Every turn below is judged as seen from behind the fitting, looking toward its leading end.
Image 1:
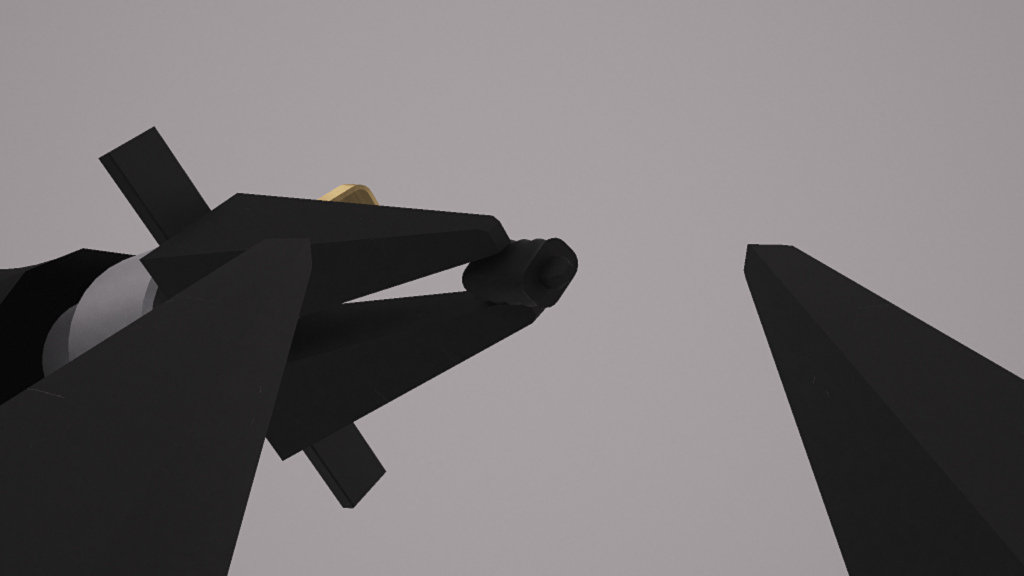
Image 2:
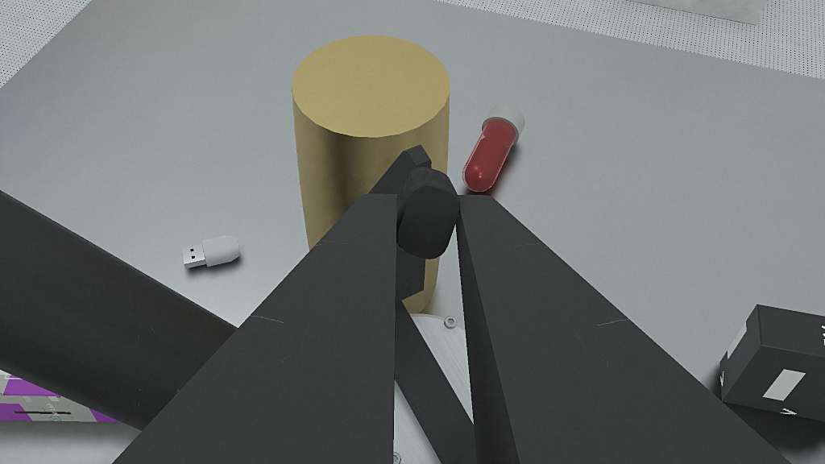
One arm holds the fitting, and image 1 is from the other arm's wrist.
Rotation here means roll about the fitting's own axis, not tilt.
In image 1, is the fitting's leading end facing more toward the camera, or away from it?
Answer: Toward
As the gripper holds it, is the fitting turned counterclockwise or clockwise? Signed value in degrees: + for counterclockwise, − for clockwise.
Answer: -17
